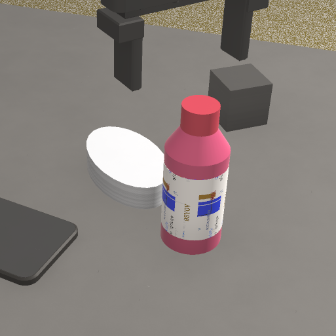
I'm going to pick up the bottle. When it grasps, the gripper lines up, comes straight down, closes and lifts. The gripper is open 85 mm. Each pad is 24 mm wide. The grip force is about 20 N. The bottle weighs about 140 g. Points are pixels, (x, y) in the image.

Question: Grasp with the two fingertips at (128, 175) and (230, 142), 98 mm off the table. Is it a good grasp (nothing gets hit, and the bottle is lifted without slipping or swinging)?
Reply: No
